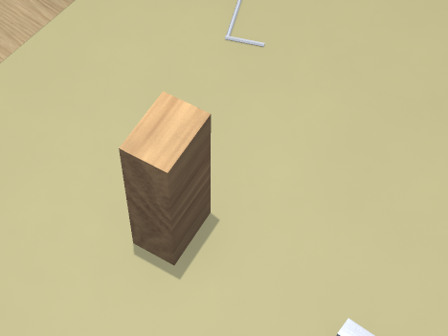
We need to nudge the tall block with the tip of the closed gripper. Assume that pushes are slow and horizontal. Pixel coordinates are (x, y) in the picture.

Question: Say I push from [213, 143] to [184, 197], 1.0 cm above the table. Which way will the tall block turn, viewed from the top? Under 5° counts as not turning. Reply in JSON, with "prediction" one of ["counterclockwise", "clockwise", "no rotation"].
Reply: {"prediction": "no rotation"}
